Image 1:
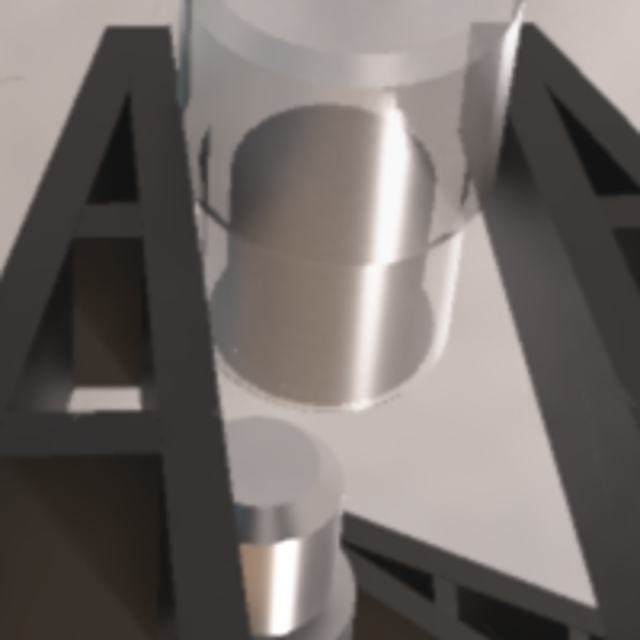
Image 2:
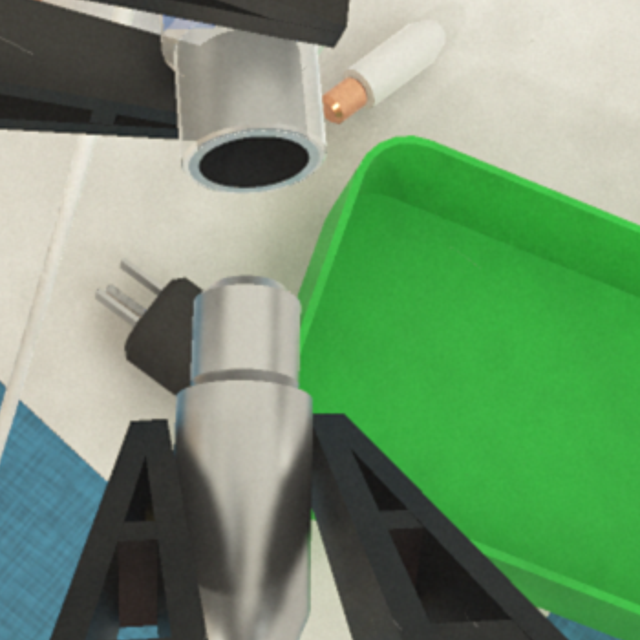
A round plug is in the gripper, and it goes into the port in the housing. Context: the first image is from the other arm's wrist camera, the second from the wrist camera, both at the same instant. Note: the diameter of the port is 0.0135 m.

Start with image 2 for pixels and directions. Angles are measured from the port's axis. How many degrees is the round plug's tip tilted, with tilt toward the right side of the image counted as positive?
5°
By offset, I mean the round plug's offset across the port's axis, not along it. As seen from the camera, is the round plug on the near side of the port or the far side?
far
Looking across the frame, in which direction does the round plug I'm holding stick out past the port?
To the left.
